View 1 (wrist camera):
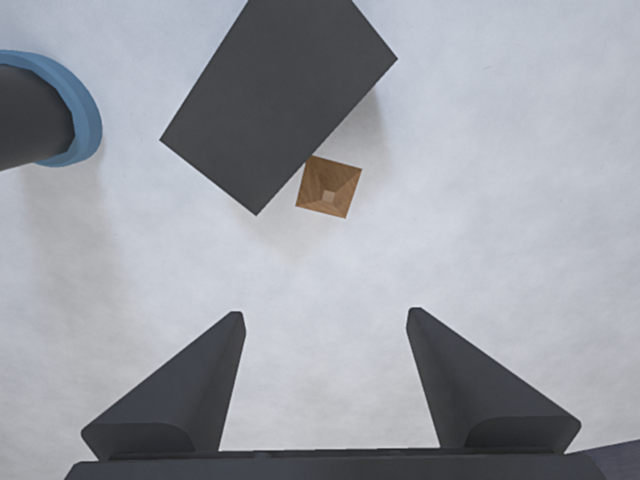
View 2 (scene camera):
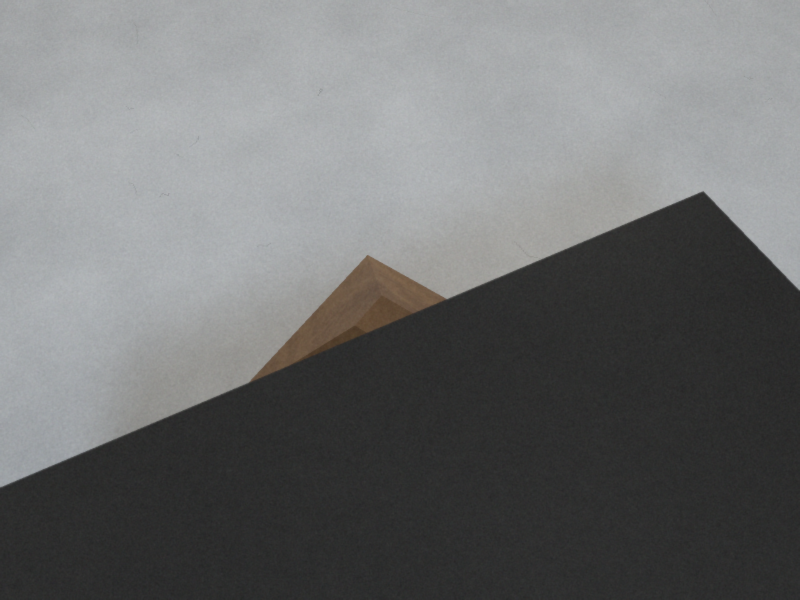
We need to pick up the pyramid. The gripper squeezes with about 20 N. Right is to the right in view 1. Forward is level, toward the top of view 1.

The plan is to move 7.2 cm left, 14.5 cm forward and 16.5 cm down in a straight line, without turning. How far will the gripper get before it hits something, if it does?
About 11.7 cm
